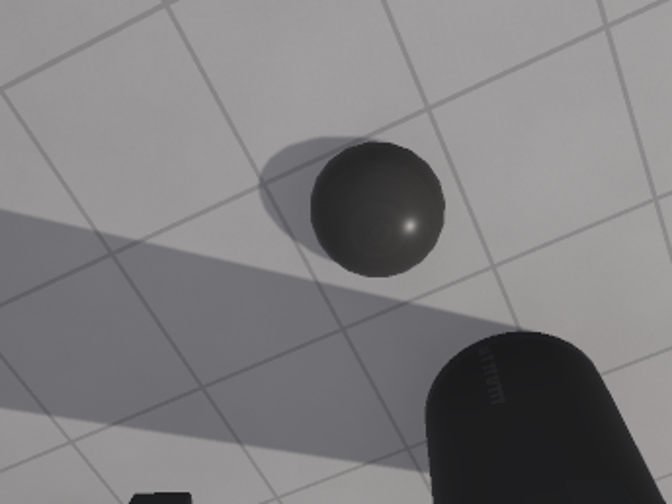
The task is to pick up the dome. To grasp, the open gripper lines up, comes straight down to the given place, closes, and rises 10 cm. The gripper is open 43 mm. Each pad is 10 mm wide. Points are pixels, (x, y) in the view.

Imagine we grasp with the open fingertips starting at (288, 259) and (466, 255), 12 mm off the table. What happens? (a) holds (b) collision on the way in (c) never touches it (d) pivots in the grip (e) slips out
e
